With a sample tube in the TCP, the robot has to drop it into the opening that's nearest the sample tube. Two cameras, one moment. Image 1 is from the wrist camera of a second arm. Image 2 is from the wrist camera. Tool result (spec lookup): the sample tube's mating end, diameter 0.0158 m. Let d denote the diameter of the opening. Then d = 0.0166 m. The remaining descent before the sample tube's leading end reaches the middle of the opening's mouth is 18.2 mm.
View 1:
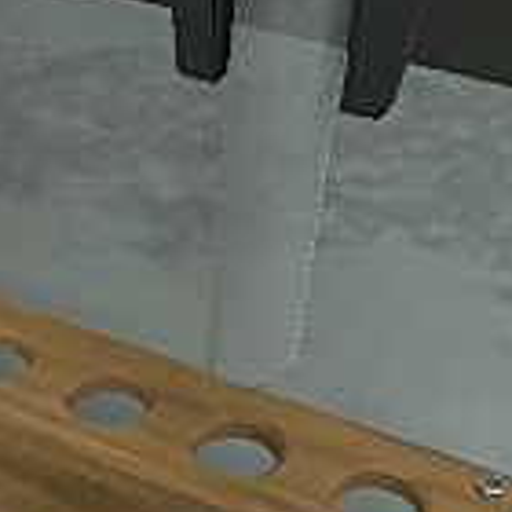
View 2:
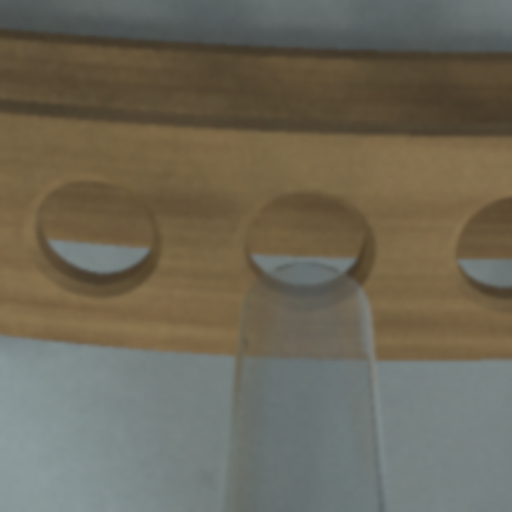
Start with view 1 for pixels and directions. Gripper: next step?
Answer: It's lined up and straight, so guide it straight in.
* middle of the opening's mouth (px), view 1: (237, 444)
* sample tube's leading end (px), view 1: (249, 364)
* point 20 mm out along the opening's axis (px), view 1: (248, 356)
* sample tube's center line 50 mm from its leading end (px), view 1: (285, 70)
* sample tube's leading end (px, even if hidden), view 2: (305, 314)
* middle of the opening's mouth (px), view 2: (304, 251)
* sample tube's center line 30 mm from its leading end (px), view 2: (304, 454)
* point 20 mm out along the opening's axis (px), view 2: (303, 323)
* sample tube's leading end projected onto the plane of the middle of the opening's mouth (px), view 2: (306, 249)
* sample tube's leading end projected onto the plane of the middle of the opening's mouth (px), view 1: (239, 443)
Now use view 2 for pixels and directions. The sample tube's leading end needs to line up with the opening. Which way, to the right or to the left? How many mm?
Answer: 0 mm
